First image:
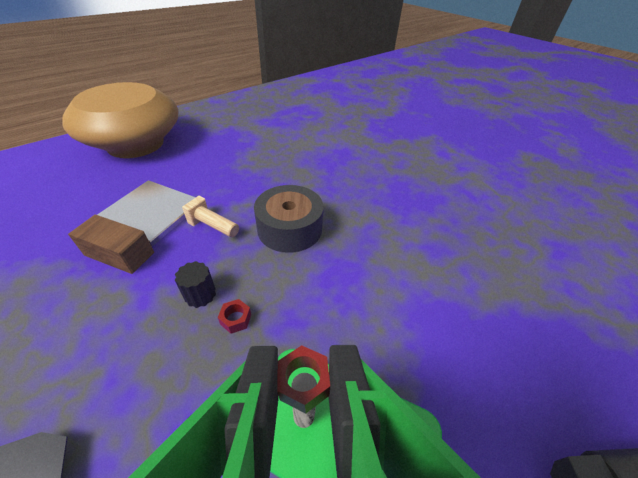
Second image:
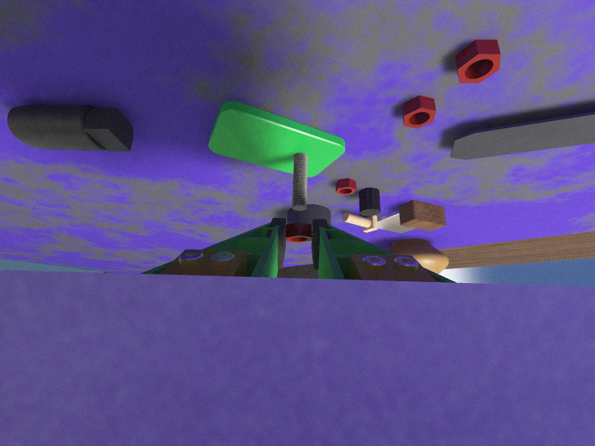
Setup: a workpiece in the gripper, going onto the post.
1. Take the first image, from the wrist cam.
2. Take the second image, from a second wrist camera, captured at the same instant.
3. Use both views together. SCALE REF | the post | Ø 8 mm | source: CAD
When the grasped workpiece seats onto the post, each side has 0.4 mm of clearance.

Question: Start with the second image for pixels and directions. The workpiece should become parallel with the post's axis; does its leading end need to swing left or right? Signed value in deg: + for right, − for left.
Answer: 2
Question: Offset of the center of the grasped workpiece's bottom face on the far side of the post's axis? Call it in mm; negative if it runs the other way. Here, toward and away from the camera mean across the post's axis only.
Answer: -3.4
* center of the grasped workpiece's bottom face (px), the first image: (304, 383)
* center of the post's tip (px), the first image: (304, 385)
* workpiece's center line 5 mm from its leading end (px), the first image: (303, 376)
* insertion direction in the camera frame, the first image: [-0.04, 0.70, 0.72]
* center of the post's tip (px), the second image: (299, 208)
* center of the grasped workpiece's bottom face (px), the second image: (298, 226)
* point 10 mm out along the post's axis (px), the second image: (298, 226)
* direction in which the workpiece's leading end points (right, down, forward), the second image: [-0.01, -0.95, 0.30]
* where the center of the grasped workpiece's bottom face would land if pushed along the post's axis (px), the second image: (299, 206)
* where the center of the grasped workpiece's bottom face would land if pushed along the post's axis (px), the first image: (304, 397)
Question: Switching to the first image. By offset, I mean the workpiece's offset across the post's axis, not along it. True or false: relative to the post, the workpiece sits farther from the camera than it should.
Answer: False
